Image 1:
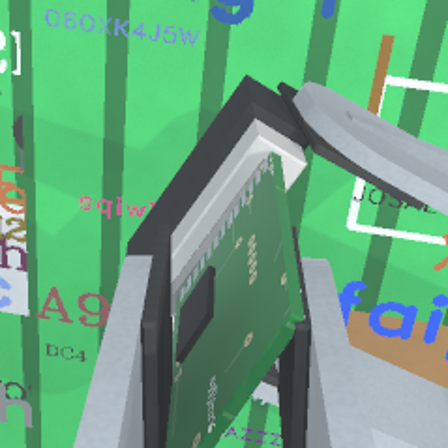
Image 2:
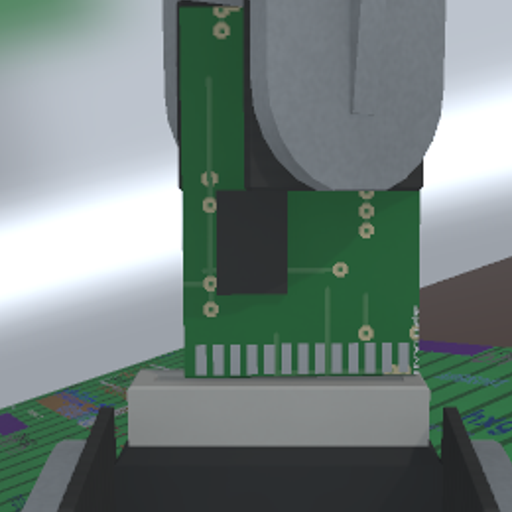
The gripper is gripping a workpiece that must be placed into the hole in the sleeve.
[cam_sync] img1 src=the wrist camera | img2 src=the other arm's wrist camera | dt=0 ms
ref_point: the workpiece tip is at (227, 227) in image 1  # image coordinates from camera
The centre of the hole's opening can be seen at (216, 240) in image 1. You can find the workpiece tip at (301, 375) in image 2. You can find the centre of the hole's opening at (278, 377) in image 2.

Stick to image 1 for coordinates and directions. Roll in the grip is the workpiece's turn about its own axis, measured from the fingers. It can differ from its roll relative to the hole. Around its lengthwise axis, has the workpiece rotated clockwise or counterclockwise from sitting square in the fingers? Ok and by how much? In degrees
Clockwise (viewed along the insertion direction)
clockwise, 30 degrees
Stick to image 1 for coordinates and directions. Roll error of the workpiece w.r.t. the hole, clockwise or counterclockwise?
counterclockwise
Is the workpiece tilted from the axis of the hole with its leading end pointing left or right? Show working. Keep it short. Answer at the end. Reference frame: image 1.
Leading end at (227, 227)
30 mm back along its center line: (226, 346)
If it were straight, that would be at (238, 352)
The difference has a component of 11.9 px left
At about 8.65 px/mm, that's 11.9 / 8.65 = 1.4 mm
Its tail end leans asin(1.4 / 30) = 3° that way, so its leading end points right
Answer: right
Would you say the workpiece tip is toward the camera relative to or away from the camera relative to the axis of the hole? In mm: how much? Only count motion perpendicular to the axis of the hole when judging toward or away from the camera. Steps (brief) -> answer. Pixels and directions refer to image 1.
Image 1: leading end at (227, 227), hole at (216, 240)
Image 2: leading end at (301, 375), hole at (278, 377)
Let g be the gap along the axis, d the offset away from image 1's camera, and s the offset to the right in image 1
s ≈ 1.7 mm
In image 1 it looks -1.8 mm out along the axis: 0.49 g + 0.87 d - 0.01 s = -1.8
In image 2 it looks 0.2 mm out along the axis: 0.97 g - 0.16 d - 0.21 s = 0.2
Solving: g = 0.2 mm, d = -2.2 mm
Answer: toward, 2.2 mm
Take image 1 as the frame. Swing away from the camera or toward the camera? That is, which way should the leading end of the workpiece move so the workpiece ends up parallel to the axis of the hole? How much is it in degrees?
toward, 2 degrees
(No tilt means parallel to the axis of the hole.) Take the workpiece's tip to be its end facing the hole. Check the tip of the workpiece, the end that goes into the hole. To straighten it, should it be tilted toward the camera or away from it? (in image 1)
Toward the camera
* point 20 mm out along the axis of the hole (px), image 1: (221, 318)
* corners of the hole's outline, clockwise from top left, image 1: (263, 159), (281, 170), (173, 316), (155, 306)
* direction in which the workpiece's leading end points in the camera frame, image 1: [0.03, -0.30, 0.95]
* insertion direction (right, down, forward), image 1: [-0.02, -0.33, 0.94]
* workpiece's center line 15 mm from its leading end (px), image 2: (301, 250)
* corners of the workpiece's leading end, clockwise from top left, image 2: (184, 376), (415, 372), (418, 375), (184, 378)
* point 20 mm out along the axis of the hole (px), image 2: (278, 209)
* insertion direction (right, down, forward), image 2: [0.00, 0.99, 0.15]
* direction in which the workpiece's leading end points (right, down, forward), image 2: [0.00, 1.00, 0.10]
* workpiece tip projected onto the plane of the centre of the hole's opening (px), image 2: (301, 377)
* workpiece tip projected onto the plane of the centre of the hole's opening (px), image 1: (227, 227)
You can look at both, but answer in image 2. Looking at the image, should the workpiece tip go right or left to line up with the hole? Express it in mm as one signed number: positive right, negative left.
-2.7
